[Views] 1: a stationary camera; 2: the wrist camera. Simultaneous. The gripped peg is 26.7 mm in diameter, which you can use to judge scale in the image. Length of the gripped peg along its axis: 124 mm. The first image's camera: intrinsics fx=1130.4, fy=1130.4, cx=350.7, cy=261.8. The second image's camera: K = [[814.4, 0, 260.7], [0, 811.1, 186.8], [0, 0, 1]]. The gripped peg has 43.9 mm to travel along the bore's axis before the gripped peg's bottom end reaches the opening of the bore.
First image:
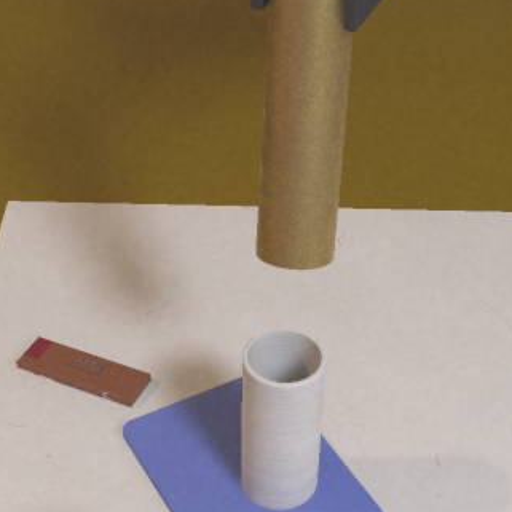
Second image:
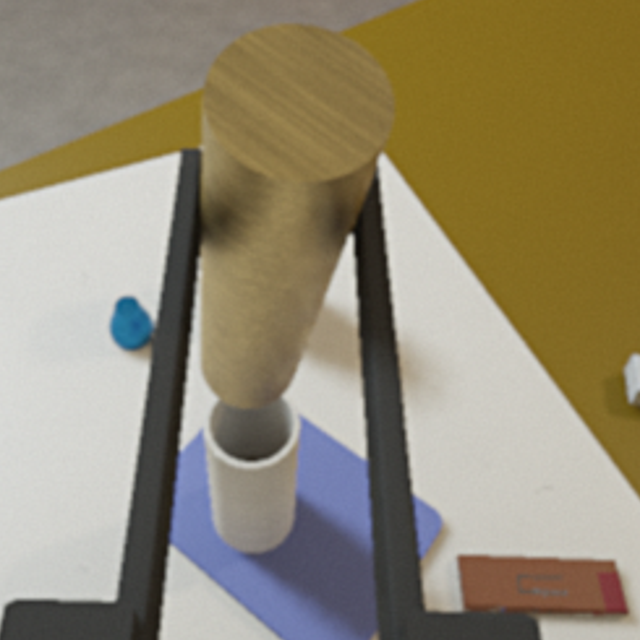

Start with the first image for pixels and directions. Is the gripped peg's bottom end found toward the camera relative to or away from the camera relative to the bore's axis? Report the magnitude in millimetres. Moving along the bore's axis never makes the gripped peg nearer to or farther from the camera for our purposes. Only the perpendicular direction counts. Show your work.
The first image: tip at (294, 254), bore at (284, 356)
The second image: tip at (248, 359), bore at (251, 422)
Let g be the gap along the axis, d the offset away from the first image's camera, and s the offset to the right in the first image
s ≈ 2.0 mm
In the first image it looks 34.7 mm out along the axis: 0.72 g + 0.69 d = 34.7
In the second image it looks 16.5 mm out along the axis: 0.47 g - 0.84 d - 0.27 s = 16.5
Solving: g = 44.0 mm, d = 4.3 mm
=> Away, 4.3 mm
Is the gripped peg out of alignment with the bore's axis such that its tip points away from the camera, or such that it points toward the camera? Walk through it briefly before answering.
Tip at (294, 254)
50 mm back along its center line: (304, 111)
If it were straight, that would be at (300, 129)
The difference has a component of 23.3 px away from the camera
At about 1.68 px/mm, that's 23.3 / 1.68 = 13.9 mm
Its back end leans asin(13.9 / 50) = 16° that way, so its tip points toward the camera
=> Toward
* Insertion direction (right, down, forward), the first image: [-0.07, 0.77, 0.63]
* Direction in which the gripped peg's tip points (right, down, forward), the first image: [-0.08, 0.92, 0.39]
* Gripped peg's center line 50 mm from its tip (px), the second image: (261, 292)
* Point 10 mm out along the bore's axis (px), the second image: (251, 406)
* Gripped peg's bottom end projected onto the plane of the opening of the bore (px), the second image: (250, 436)
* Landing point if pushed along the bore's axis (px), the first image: (290, 347)
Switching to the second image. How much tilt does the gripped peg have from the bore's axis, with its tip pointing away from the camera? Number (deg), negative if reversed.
16
